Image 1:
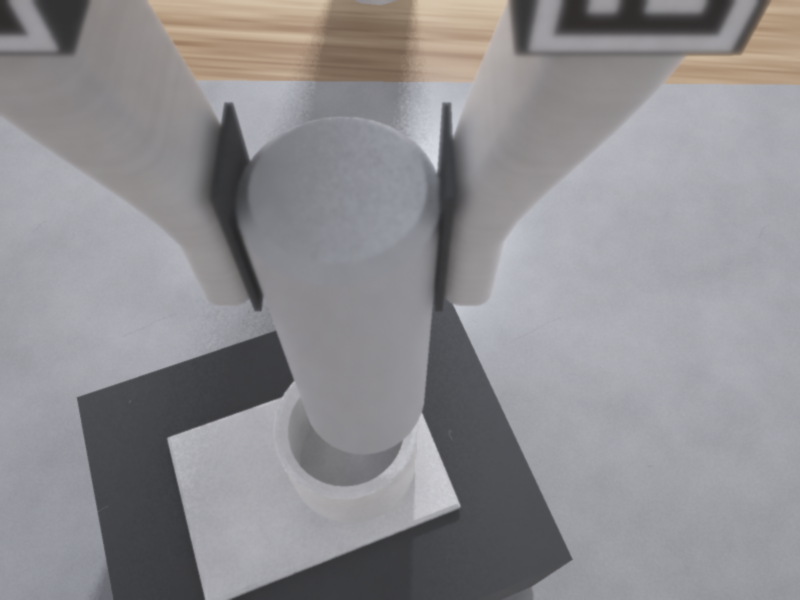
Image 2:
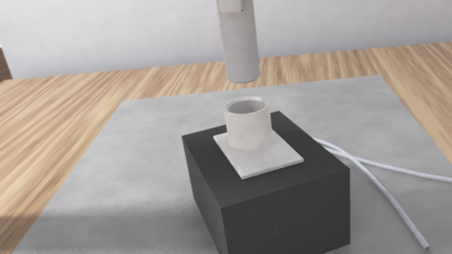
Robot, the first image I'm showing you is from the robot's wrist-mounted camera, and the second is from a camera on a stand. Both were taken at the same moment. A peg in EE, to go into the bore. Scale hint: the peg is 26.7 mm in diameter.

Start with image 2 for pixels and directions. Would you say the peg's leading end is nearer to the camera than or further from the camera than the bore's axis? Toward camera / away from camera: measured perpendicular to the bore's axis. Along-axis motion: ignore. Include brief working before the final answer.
Image 2: tip at (243, 78), bore at (246, 104)
Image 1: tip at (364, 398), bore at (345, 425)
Let g be the gap along the axis, d the offset away from image 2's camera, and s the offset to the right in image 2
s ≈ 0.5 mm
In image 2 it looks 20.9 mm out along the axis: 0.92 g + 0.39 d = 20.9
In image 1 it looks 5.4 mm across the axis (right is positive): 0.98 d - 0.18 s = 5.4
Solving: g = 20.3 mm, d = 5.6 mm
Answer: Further
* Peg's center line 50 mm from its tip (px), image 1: (351, 293)
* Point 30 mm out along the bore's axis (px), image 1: (336, 381)
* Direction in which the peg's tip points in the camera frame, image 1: [0.00, 0.46, 0.89]
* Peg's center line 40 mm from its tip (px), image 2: (237, 28)
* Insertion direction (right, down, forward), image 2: [0.13, 0.89, 0.43]
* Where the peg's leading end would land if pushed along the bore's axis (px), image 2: (246, 102)
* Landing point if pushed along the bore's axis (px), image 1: (368, 426)
